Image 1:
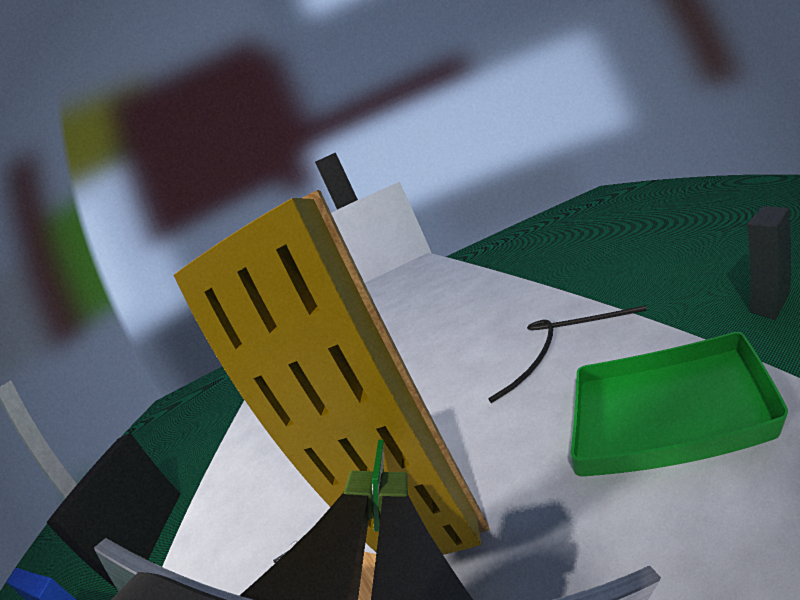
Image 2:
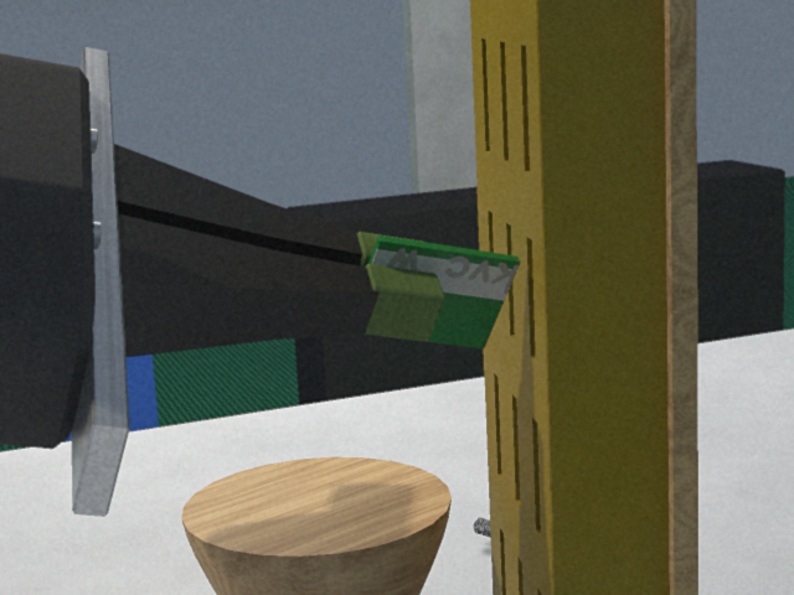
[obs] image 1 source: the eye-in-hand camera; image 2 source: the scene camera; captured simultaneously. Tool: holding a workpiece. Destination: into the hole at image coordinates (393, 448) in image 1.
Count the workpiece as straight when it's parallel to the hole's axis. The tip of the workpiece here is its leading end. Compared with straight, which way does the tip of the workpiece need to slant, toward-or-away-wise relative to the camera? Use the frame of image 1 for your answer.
Toward the camera
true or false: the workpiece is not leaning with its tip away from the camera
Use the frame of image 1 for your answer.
false
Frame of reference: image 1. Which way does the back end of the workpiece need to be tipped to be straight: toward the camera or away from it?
The back end needs to be tipped away from the camera.
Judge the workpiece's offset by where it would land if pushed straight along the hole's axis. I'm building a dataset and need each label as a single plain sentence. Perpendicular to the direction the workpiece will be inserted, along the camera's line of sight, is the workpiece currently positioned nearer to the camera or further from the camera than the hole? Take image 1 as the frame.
It is positioned further from the camera.
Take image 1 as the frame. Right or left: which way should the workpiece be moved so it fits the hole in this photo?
right
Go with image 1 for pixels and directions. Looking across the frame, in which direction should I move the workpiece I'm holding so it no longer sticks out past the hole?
To the right.
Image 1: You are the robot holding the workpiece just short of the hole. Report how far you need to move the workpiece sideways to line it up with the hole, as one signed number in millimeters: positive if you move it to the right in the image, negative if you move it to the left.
+4.9 mm
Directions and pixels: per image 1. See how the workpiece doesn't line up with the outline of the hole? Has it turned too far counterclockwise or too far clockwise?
clockwise
